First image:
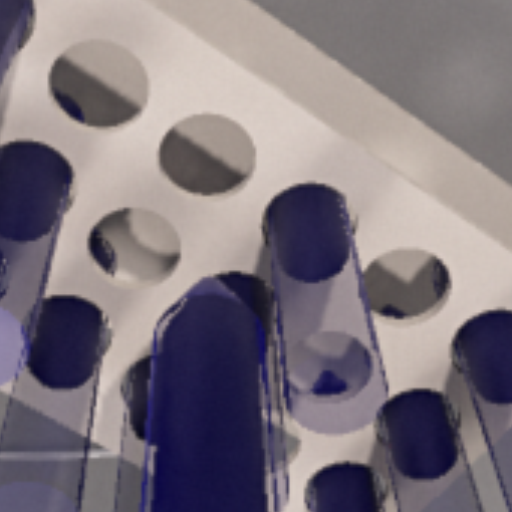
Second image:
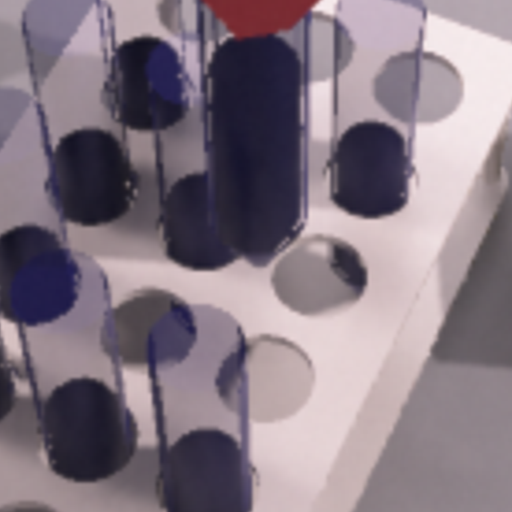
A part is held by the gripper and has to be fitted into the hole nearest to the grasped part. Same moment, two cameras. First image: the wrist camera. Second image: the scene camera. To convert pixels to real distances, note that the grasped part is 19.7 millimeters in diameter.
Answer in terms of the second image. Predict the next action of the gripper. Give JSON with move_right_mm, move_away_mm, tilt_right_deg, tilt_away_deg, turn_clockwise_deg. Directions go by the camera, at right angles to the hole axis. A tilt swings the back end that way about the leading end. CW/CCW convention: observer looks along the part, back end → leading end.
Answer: {"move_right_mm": 0.6, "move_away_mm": 0.6, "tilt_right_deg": 0, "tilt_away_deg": 0, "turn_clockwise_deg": 0}
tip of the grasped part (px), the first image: [208, 287]
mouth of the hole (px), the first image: [207, 158]
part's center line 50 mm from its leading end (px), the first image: [209, 467]
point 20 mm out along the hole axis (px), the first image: [206, 198]
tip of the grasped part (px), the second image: [259, 257]
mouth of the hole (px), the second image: [265, 378]
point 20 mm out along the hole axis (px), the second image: [264, 336]
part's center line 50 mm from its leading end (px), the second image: [256, 119]
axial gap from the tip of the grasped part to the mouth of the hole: 54 mm
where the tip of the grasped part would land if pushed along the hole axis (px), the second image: [262, 380]
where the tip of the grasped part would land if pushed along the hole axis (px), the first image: [209, 161]

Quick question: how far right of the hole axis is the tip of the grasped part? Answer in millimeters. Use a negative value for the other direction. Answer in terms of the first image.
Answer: 0
